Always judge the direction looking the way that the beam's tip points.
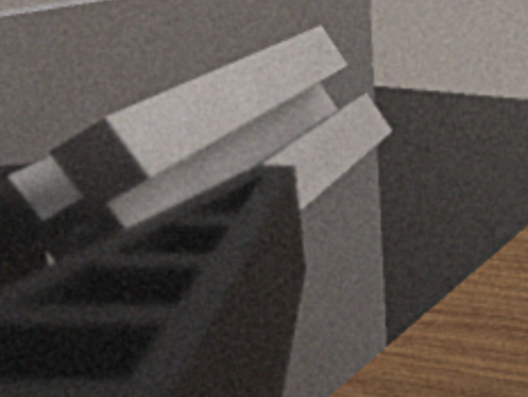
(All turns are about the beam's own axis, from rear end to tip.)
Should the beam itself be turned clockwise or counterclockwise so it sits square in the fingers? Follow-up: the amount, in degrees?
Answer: Clockwise, 30 degrees
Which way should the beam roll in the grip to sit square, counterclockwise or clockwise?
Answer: Clockwise
